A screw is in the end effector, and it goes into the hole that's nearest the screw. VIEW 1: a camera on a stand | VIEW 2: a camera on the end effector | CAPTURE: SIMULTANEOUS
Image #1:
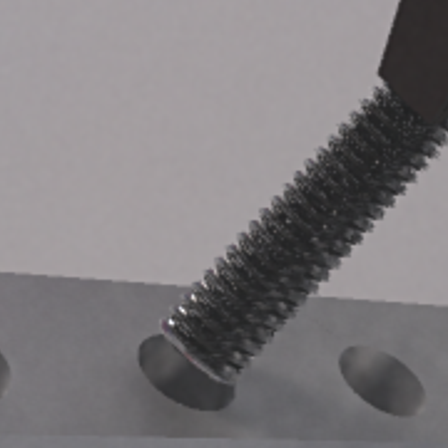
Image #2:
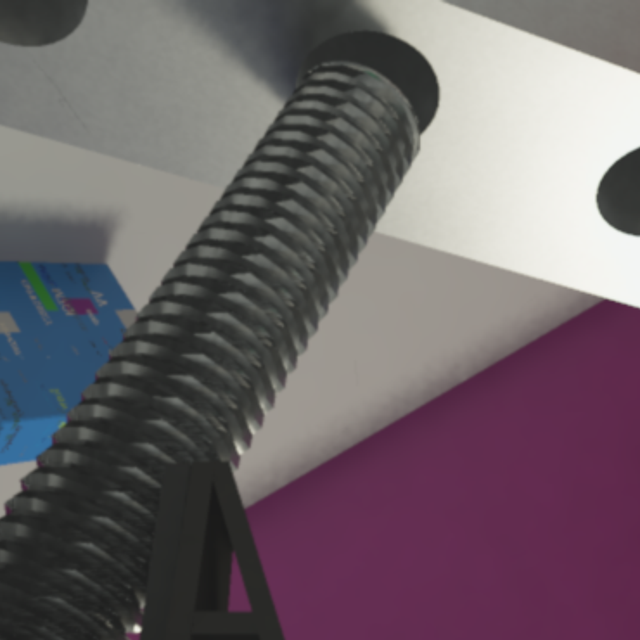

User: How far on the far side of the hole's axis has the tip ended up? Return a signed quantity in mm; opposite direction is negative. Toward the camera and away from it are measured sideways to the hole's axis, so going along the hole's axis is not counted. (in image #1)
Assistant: 1.2
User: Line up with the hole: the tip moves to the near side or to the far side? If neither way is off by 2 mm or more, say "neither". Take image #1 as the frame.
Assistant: neither
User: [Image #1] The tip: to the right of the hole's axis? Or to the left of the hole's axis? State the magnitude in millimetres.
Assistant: 0.5 mm left
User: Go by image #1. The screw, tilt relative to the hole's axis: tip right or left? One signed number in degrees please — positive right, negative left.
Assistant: -8.6
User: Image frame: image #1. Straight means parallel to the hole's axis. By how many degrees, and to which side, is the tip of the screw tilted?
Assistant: 8.6° to the left
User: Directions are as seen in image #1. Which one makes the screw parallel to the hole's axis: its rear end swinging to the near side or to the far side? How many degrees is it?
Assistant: 20.2 deg to the near side
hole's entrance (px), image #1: (187, 372)
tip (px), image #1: (195, 353)
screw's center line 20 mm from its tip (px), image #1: (283, 257)
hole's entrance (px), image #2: (368, 95)
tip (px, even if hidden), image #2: (360, 118)
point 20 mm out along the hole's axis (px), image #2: (364, 219)
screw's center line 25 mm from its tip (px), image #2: (265, 267)
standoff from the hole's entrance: 2.9 mm
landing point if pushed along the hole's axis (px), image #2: (361, 101)
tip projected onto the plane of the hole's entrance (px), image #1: (186, 366)
